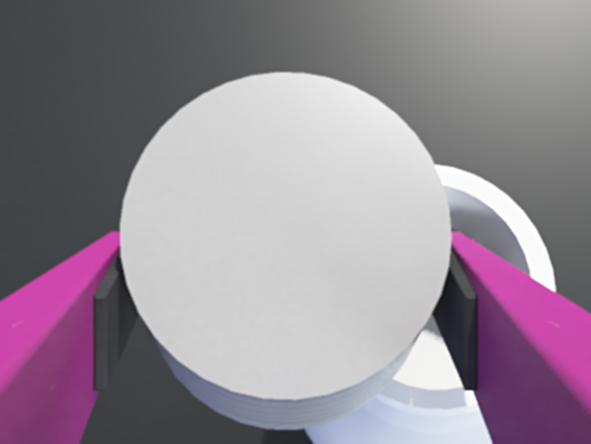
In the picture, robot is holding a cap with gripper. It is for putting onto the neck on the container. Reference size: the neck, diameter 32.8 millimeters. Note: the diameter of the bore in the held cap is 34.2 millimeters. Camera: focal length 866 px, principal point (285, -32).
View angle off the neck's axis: 15°
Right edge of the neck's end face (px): (548, 276)
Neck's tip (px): (429, 279)
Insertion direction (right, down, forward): [0.10, 0.56, 0.82]
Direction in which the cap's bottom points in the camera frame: [0.00, 0.58, 0.81]
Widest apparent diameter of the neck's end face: 248 px
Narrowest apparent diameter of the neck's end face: 230 px
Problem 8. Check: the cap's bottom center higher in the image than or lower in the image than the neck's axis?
Higher
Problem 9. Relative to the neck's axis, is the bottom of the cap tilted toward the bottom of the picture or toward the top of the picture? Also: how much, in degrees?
1° down
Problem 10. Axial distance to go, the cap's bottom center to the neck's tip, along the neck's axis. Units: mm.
Hard to tell from nearly end-on: probably 0 to 8 mm. A look from the side would settle it.
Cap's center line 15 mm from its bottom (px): (285, 235)
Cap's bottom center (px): (285, 272)
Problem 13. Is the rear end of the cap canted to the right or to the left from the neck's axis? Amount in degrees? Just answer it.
6° right
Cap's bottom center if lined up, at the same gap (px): (430, 275)
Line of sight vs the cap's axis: 16°
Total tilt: 6°
